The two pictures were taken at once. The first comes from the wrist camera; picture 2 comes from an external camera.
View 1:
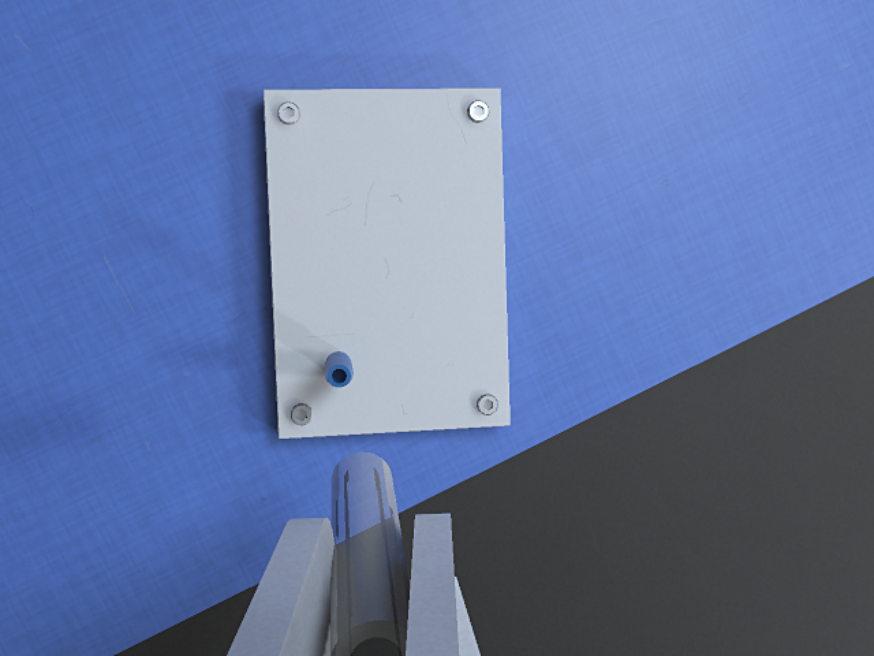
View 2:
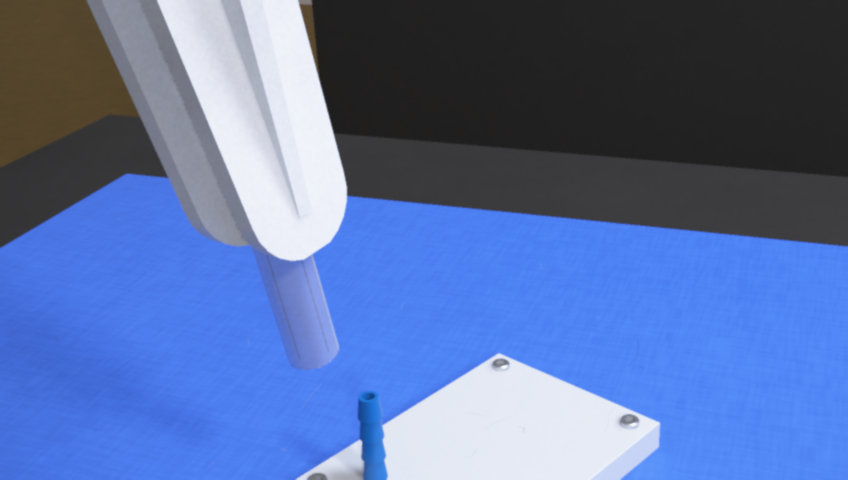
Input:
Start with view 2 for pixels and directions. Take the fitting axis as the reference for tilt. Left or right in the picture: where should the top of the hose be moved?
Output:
Right
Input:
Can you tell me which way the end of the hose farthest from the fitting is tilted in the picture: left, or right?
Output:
Left
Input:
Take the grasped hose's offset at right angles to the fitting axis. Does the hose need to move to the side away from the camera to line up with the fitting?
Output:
Yes
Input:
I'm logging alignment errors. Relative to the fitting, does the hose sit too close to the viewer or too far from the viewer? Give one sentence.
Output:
It sits too close to the viewer.
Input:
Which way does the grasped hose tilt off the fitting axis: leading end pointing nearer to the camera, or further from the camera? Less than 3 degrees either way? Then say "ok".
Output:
further
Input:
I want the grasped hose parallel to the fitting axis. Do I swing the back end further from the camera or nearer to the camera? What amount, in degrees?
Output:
further, 6.1 degrees
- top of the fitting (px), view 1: (339, 376)
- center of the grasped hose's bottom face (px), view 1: (361, 479)
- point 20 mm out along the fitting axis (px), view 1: (339, 388)
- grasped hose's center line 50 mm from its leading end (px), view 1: (374, 639)
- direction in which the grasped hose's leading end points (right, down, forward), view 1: [-0.13, -0.23, 0.97]
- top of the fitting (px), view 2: (368, 396)
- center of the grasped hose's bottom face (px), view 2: (313, 353)
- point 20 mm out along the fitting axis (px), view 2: (361, 321)
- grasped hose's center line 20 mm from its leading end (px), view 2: (290, 277)
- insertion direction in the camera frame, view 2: [0.05, 0.91, 0.42]
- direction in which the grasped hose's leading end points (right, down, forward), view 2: [0.18, 0.84, 0.52]
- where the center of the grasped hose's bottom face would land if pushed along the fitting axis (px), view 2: (322, 434)
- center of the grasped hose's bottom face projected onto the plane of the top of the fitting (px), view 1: (358, 456)
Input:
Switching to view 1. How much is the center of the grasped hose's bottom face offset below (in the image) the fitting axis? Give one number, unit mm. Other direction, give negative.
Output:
17
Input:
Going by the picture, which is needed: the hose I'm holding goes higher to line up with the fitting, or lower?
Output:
higher
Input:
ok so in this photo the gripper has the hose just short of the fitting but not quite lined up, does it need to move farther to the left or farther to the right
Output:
farther to the left
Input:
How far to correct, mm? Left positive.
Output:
4 mm
